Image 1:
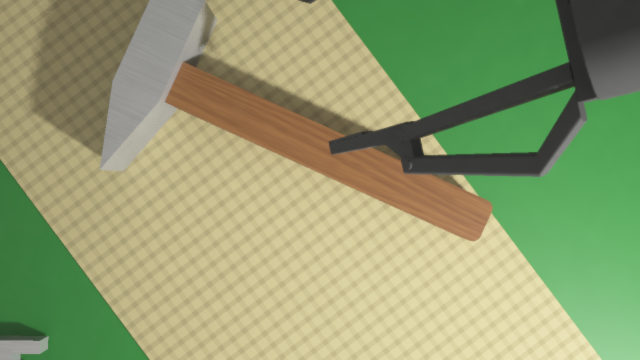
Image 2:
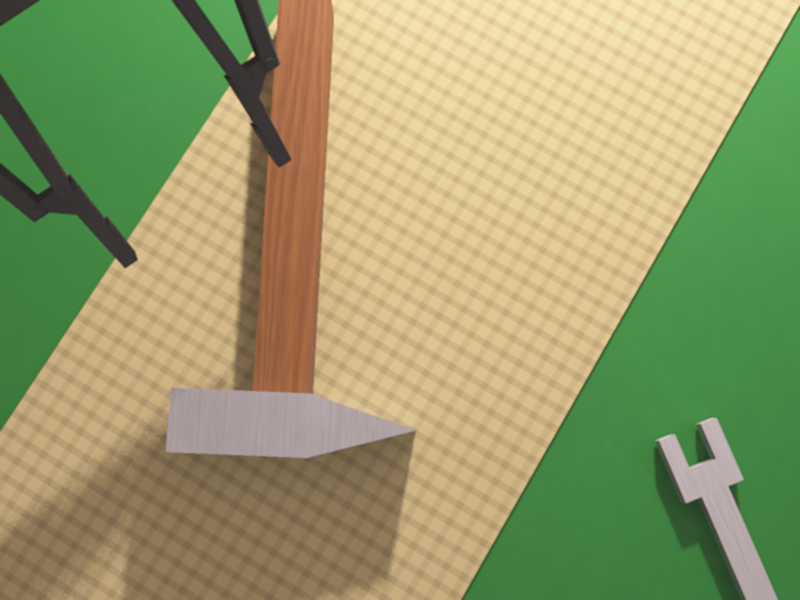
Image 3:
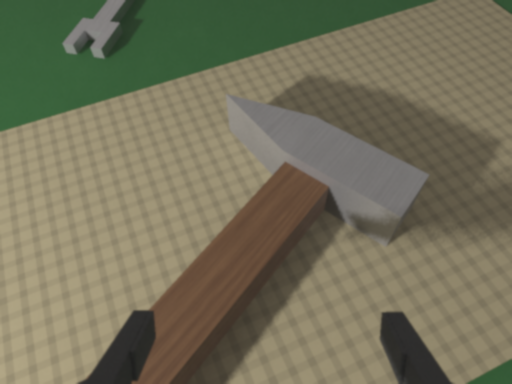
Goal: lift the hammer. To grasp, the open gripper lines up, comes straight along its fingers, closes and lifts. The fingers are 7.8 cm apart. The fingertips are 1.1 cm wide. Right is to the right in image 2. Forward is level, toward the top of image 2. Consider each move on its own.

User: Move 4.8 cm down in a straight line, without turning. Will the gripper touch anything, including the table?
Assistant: Yes

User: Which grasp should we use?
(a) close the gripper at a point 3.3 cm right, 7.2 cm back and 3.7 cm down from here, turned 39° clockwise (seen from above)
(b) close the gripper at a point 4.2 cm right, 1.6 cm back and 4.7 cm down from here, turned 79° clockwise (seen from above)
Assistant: (a)

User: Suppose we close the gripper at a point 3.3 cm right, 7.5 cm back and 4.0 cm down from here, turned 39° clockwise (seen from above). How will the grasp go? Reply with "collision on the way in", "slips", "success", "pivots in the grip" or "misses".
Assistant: success

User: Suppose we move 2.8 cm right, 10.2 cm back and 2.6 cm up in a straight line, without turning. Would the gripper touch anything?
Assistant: No.

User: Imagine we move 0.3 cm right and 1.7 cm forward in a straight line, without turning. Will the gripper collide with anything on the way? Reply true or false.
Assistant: false

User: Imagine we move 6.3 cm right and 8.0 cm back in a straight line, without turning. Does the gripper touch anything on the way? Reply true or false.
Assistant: false
